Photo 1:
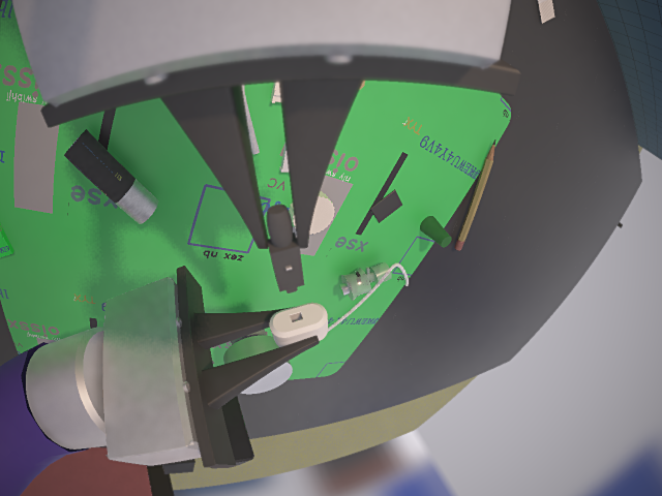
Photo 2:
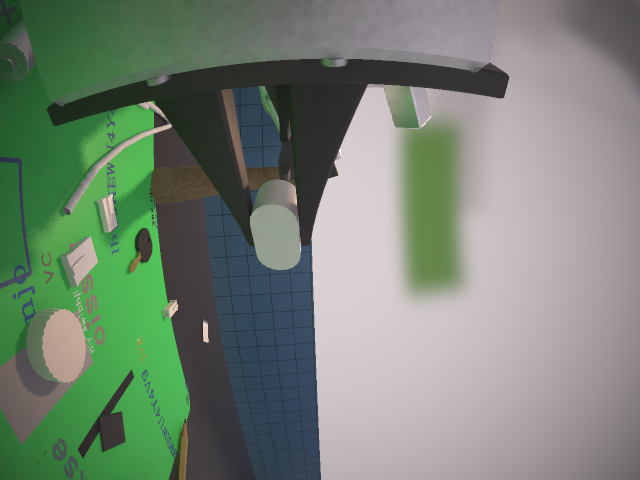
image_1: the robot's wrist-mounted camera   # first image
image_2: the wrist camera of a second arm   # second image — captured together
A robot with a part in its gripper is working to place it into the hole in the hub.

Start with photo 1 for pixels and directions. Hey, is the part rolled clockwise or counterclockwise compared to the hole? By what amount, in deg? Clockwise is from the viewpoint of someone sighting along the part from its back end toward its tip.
0 degrees
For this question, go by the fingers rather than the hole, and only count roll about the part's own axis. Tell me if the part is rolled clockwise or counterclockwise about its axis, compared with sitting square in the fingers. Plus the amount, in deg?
counterclockwise, 18 degrees
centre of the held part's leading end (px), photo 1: (291, 290)
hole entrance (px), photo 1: (296, 317)
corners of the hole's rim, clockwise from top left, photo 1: (289, 315), (300, 312), (302, 318), (292, 322)
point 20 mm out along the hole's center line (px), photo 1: (291, 293)
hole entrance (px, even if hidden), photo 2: (279, 208)
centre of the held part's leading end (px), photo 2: (285, 177)
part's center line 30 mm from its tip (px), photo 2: (291, 147)
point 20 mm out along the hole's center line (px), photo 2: (284, 180)
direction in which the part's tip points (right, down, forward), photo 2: [0.00, 0.66, -0.75]
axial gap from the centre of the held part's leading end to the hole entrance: 22.2 mm
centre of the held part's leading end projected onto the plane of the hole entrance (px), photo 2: (279, 209)
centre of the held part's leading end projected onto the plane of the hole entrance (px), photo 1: (296, 316)
